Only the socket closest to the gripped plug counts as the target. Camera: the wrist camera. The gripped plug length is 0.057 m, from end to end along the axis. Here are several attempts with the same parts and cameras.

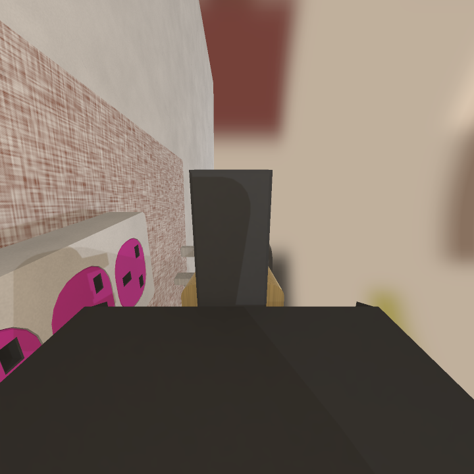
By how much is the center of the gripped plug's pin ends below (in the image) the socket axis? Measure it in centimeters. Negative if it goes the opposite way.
0.00

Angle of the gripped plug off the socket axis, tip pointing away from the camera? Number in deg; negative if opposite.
0

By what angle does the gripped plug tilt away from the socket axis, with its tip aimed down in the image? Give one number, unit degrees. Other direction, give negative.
0

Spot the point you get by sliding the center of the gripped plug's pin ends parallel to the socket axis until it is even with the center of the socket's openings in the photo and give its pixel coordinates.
(132,272)

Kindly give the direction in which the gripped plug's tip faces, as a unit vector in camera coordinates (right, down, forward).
[-1.00, 0.00, 0.00]

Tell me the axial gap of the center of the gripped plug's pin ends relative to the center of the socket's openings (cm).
2.93 cm

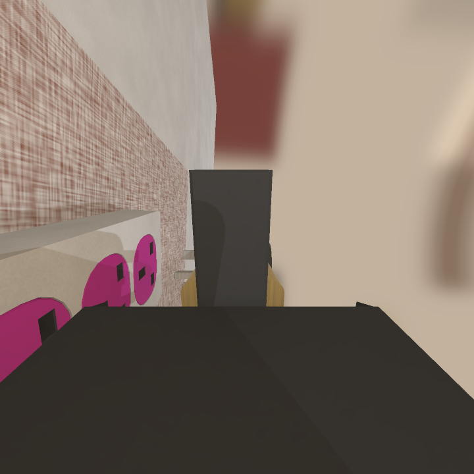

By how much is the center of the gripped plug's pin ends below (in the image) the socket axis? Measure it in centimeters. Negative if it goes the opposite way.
0.18

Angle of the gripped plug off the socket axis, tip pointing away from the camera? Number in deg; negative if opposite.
2

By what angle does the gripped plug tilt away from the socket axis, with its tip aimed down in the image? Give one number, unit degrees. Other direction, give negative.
2

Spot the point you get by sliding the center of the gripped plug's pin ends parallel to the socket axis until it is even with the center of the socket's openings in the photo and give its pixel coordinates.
(145,271)

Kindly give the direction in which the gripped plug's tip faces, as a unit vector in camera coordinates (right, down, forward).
[-1.00, 0.00, 0.00]

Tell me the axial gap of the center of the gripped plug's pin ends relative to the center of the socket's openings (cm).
2.07 cm

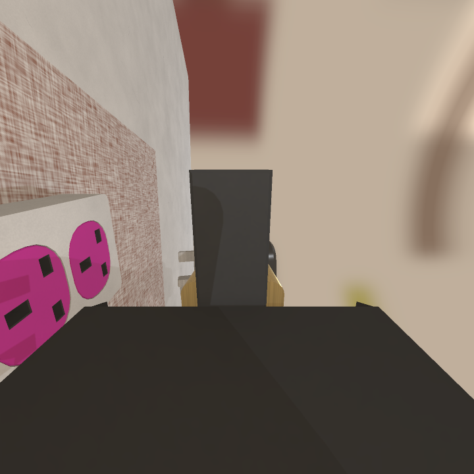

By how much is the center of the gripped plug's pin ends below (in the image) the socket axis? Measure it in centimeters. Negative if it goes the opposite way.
1.25

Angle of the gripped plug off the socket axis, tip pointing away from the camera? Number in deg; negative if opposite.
-6

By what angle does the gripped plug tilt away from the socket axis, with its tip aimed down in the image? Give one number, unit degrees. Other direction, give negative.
2

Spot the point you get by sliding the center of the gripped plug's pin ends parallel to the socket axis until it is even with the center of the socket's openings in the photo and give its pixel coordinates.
(95,280)

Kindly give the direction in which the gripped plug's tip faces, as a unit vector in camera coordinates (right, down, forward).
[-0.98, 0.05, -0.21]

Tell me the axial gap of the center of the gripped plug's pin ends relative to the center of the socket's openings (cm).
4.76 cm

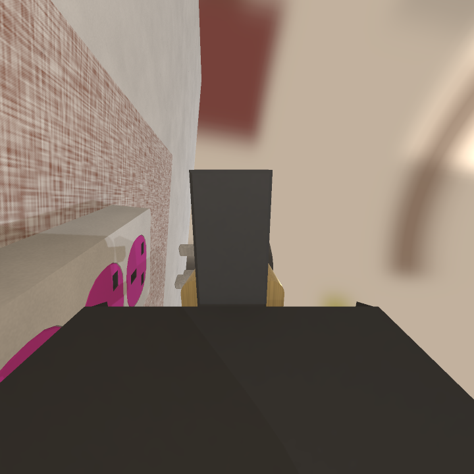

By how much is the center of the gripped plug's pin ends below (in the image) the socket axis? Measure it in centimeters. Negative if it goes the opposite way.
0.00

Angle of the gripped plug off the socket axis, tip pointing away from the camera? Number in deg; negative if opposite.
9

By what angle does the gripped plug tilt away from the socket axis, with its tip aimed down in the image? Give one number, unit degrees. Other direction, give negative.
3

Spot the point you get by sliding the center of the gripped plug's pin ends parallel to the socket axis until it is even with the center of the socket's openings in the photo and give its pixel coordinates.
(137,270)

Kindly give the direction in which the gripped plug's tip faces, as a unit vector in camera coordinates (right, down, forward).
[-1.00, 0.00, 0.00]

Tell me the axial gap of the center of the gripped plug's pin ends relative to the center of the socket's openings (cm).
2.49 cm

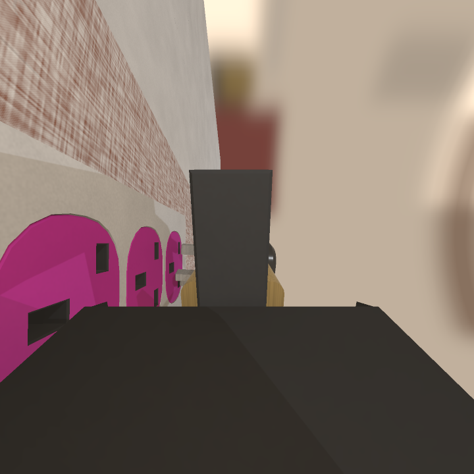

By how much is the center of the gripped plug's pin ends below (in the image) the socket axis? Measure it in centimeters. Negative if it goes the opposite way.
0.24

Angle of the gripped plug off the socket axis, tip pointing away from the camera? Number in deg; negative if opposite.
-6

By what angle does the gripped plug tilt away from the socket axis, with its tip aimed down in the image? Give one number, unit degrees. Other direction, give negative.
-3

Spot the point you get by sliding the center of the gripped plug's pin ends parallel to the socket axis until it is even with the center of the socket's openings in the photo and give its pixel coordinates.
(174,270)

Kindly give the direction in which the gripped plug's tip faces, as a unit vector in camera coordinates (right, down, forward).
[-0.99, -0.07, -0.10]

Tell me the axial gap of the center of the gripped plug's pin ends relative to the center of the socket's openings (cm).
0.21 cm

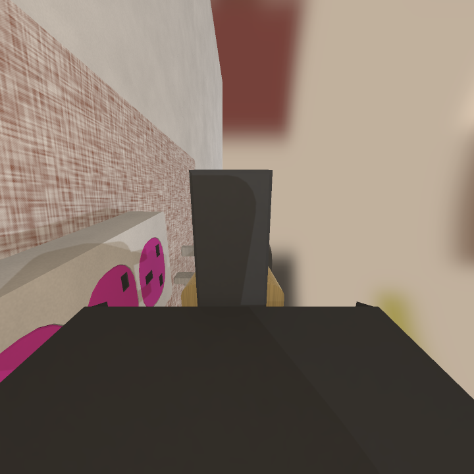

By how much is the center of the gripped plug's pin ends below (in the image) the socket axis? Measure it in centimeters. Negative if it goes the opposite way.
0.00

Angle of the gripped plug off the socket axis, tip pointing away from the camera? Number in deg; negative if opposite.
0

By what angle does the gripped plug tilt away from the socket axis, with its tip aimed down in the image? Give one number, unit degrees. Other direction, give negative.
0

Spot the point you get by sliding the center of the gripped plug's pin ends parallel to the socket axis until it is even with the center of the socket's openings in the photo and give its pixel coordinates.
(154,271)

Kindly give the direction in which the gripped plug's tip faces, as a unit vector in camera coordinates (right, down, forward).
[-1.00, -0.01, 0.02]

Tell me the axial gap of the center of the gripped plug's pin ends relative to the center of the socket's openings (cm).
1.62 cm

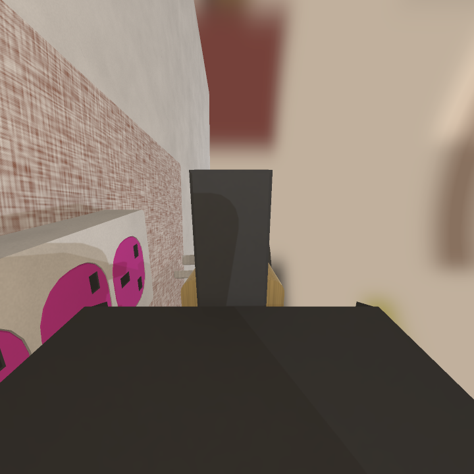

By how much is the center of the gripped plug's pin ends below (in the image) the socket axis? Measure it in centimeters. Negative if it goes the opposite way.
0.13

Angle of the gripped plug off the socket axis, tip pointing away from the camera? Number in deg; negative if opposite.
1

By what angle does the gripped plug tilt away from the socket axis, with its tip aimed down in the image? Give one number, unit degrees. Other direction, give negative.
2

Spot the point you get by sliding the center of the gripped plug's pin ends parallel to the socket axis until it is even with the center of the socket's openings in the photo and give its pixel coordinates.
(138,276)

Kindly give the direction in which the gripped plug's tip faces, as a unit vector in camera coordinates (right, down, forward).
[-1.00, 0.04, -0.01]

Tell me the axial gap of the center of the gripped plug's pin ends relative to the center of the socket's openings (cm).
2.55 cm

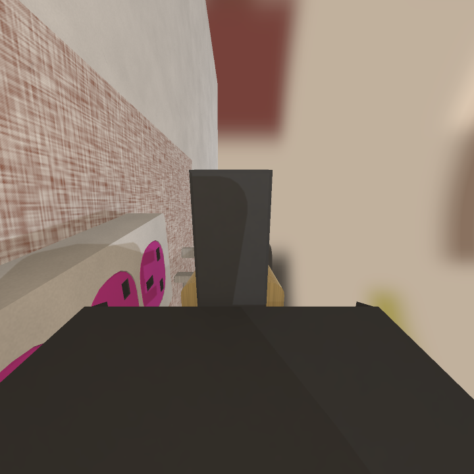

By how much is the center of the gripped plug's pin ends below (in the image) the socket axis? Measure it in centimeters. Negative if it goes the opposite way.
-0.23

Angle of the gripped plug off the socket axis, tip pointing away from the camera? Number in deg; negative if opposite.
0

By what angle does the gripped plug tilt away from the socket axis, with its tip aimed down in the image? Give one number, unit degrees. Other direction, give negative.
0

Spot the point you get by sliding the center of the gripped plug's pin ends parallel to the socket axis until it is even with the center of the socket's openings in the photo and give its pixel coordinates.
(157,272)

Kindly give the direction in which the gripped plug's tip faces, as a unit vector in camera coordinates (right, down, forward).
[-1.00, 0.00, 0.00]

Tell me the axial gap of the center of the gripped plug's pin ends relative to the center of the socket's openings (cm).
1.34 cm
